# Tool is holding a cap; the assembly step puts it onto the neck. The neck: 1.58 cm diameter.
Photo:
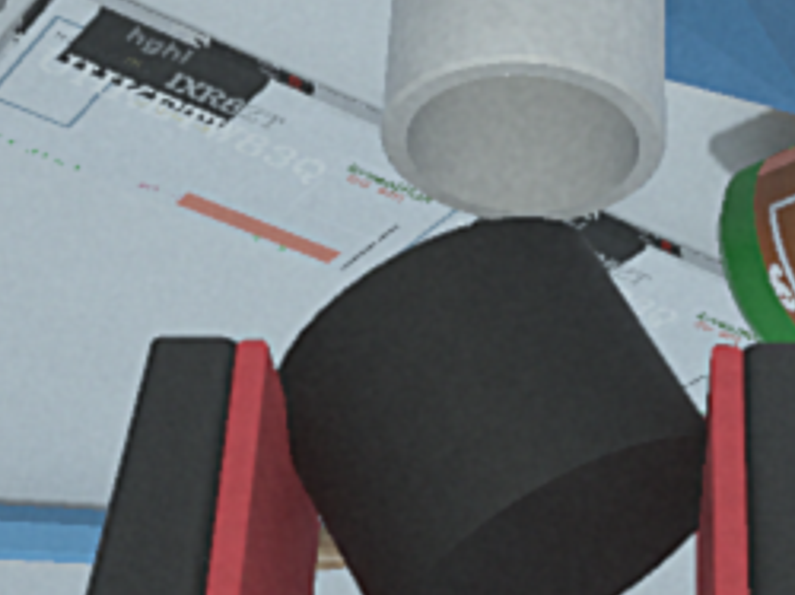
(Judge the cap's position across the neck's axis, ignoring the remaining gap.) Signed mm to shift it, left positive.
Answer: -4.5 mm
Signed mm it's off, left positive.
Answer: 4.5 mm
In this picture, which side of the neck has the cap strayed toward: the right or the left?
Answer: It has strayed toward the left.
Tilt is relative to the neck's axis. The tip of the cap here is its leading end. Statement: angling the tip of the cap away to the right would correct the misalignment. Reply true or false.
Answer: true
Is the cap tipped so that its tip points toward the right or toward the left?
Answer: Its tip points toward the left.
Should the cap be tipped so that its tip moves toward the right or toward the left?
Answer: Its tip should move toward the right.
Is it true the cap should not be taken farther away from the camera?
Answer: Yes
